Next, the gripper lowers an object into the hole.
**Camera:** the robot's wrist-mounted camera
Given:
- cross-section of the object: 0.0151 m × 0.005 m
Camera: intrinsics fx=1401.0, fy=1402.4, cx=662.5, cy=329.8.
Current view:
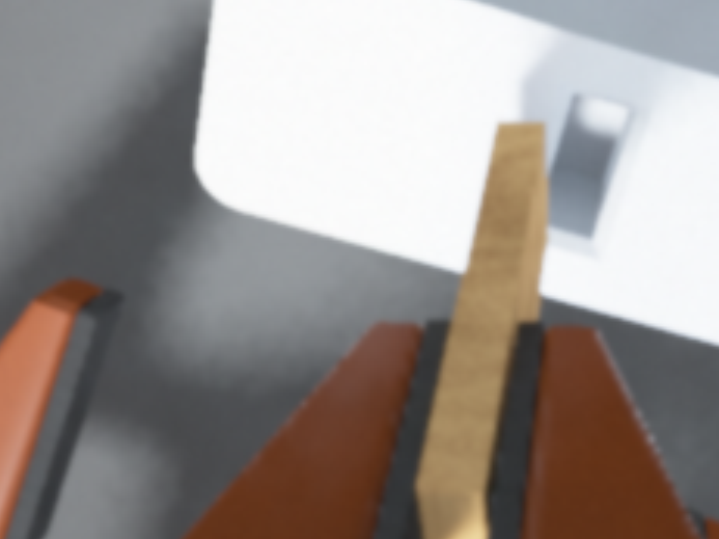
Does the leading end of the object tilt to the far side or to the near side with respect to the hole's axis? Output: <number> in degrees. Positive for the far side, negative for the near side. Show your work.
If it were straight, the object would be seen about 31° from end-on
It's seen about 35° from end-on
Its back end leans 35 - 31 = 4° to the far side, so its leading end points to the near side
Final answer: -4
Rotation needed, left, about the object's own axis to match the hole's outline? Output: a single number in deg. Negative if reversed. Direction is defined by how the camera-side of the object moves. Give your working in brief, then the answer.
Across its leading end, its midline runs from (499, 180) to (547, 182)
Matched to the hole, that would run from (499, 174) to (546, 187)
So it's rolled about 15° left
Final answer: -15
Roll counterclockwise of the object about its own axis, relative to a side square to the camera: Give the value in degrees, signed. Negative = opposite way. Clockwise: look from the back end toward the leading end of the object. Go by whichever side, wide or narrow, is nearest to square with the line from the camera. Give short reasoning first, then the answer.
Across its leading end, its midline runs from (499, 180) to (547, 182)
Square to the camera, that would run from (499, 176) to (547, 185)
So it's rolled about 10° counterclockwise
Final answer: 10
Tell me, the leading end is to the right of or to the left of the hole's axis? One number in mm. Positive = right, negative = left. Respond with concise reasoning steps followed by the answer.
Leading end at (523, 181), hole at (582, 176)
Gap along the axis ≈ 4.0 mm
Pushed straight in, it lands at (528, 162)
Its miss has a component of 55.9 px left
Scale that way ≈ 9.36 px/mm
Offset = 55.9 / 9.36 = 6.0 mm
Final answer: -6.0
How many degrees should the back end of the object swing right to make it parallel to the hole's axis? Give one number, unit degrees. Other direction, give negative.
-2
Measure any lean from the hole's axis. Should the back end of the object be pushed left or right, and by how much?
Left, 2°
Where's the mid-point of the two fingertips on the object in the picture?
(487, 360)
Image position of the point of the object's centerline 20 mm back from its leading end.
(501, 303)
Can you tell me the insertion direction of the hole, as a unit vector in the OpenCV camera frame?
[0.05, -0.59, 0.80]
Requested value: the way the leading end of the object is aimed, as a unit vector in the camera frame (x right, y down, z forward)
[0.03, -0.65, 0.76]
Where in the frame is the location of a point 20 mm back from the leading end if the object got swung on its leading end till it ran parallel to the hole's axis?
(495, 289)
